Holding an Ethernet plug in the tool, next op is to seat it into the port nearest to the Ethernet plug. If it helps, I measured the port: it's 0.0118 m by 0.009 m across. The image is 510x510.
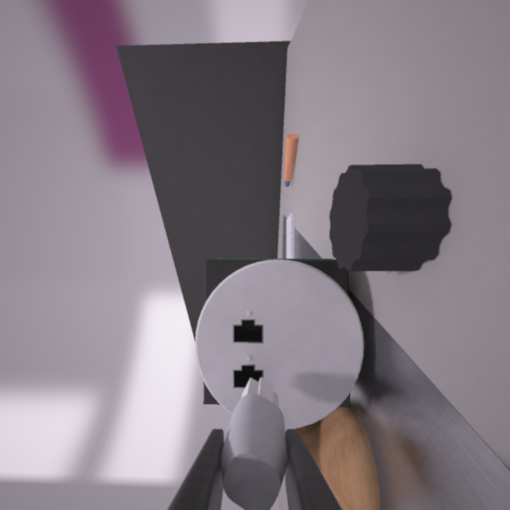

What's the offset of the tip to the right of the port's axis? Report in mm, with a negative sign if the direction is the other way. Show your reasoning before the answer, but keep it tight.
Tip at (260, 393), port at (248, 379)
Gap along the axis ≈ 8.0 mm
Pushed straight in, it lands at (260, 382)
Its miss has a component of 12.4 px to the right
Scale that way ≈ 2.44 px/mm
Offset = 12.4 / 2.44 = 5.1 mm
So: 5.1

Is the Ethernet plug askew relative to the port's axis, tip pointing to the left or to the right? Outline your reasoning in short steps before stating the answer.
Tip at (260, 393)
30 mm back along its center line: (253, 458)
If it were straight, that would be at (259, 466)
The difference has a component of 6.0 px to the left
At about 4.19 px/mm, that's 6.0 / 4.19 = 1.4 mm
Its back end leans asin(1.4 / 30) = 3° that way, so its tip points to the right
So: Right

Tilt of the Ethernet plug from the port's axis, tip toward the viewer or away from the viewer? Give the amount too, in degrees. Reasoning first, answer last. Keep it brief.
If it were straight, the Ethernet plug would be seen about 30° from end-on
It's seen about 27° from end-on
Its back end leans 30 - 27 = 3° toward the viewer, so its tip points away from the viewer
So: Away, 3 degrees

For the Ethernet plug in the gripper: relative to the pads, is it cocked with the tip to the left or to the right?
Right

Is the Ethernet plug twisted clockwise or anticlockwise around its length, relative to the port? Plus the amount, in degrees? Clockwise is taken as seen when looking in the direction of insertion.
Clockwise, 28 degrees

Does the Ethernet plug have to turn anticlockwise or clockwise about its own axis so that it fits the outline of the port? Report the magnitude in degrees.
Anticlockwise, 28 degrees
